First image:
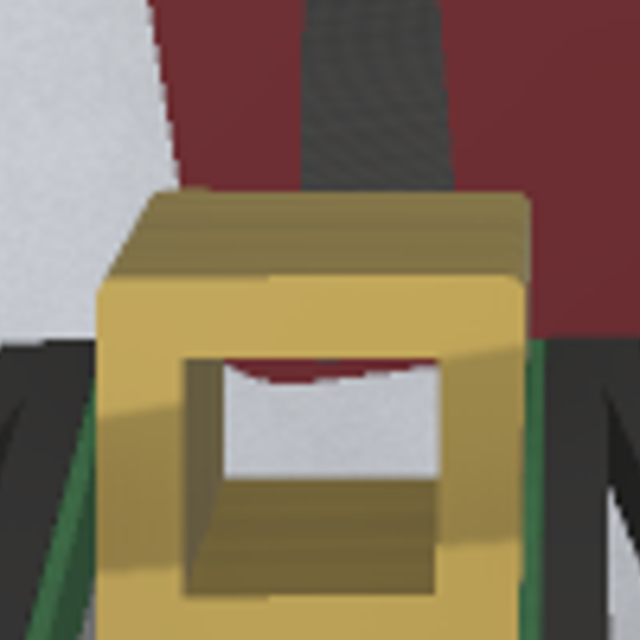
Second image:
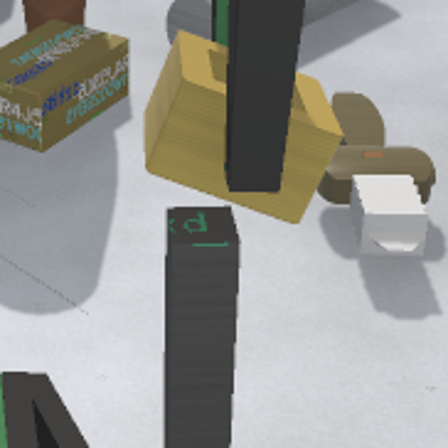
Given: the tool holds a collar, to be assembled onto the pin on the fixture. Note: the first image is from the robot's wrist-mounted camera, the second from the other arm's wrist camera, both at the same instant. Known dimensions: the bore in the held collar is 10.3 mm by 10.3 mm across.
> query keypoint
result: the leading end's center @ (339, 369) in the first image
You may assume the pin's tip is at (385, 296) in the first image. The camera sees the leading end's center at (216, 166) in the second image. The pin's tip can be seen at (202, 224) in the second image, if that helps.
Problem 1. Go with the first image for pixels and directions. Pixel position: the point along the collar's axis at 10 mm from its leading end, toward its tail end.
(314, 467)
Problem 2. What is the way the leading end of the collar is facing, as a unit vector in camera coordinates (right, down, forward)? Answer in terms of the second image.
[-0.32, 0.88, 0.35]
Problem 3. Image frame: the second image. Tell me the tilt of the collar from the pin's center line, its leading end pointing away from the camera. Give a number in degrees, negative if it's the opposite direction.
-8
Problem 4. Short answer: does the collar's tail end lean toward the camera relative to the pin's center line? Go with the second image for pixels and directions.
No
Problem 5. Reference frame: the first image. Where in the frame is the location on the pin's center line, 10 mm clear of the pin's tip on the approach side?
(390, 449)
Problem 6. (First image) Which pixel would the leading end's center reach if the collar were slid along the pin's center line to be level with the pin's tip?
(338, 276)
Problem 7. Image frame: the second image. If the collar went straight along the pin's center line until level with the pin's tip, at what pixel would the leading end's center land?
(214, 213)
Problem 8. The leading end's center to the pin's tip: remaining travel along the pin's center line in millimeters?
6.3 mm
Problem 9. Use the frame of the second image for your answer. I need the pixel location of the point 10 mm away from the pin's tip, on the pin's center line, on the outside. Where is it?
(204, 146)
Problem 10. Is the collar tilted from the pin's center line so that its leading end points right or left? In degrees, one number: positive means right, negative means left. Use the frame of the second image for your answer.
-20
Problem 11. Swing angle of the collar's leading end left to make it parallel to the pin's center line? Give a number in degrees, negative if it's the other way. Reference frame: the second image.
-20
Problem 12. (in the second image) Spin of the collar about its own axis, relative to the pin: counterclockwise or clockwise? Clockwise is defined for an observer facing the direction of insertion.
Clockwise
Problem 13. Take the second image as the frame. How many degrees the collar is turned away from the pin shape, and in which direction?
5° clockwise
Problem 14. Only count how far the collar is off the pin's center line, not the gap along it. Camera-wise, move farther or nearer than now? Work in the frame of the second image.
Nearer
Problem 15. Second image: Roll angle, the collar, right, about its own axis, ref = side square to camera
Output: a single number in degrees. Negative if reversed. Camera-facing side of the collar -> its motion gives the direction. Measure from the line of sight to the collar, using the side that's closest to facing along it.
13
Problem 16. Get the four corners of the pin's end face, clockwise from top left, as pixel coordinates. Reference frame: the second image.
(166, 207), (230, 205), (240, 242), (172, 244)
